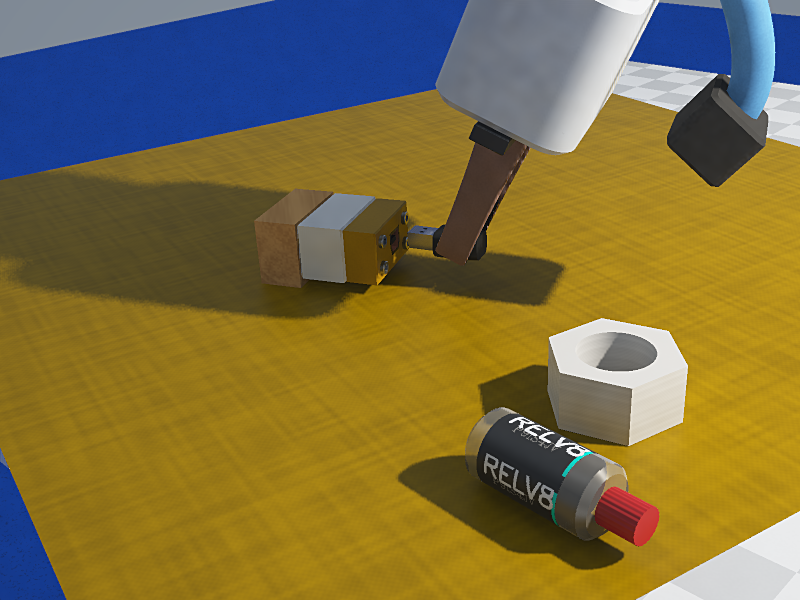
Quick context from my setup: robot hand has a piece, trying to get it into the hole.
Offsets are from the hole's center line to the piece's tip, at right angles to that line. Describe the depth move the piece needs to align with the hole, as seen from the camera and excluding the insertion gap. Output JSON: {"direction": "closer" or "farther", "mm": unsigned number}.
{"direction": "closer", "mm": 3.1}

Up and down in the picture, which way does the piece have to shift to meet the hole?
Down

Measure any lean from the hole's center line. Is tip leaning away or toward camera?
away
